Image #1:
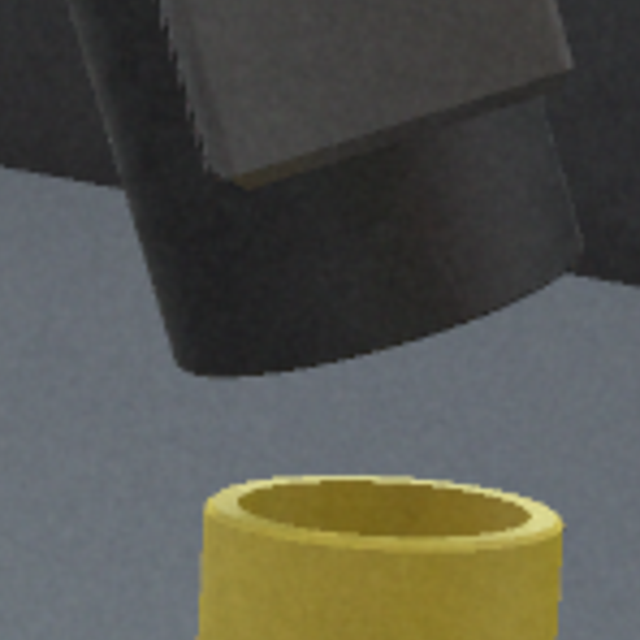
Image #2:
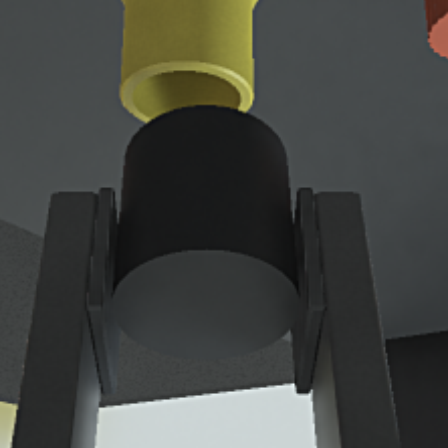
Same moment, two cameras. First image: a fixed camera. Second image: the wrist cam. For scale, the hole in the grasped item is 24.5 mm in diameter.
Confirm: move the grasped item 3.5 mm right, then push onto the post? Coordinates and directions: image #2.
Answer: No. That move goes the wrong way. Swing the grasped item's rear end 19° away from the camera, pivoting on its leading end. Shift the grasped item 3.5 mm left. Then slide it straight on.
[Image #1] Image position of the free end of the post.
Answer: [383, 508]
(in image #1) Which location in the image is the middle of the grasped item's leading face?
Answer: [378, 306]
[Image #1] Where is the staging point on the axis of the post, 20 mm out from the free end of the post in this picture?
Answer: [400, 209]
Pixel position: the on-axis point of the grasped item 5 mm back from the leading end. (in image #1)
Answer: [357, 235]
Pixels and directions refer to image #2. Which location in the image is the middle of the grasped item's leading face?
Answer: [205, 165]
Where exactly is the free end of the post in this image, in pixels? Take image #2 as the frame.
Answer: [186, 100]
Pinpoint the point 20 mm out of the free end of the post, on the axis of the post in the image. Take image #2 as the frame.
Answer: [184, 204]
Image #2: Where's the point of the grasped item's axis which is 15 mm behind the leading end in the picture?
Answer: [205, 233]
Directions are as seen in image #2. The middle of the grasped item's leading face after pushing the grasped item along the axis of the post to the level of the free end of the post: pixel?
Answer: [206, 99]
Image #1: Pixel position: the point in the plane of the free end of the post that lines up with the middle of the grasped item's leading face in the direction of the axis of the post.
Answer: [367, 498]
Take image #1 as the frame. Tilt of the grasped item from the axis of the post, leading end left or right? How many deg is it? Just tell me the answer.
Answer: 19° right
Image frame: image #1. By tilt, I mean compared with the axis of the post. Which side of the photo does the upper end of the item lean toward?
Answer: The left.
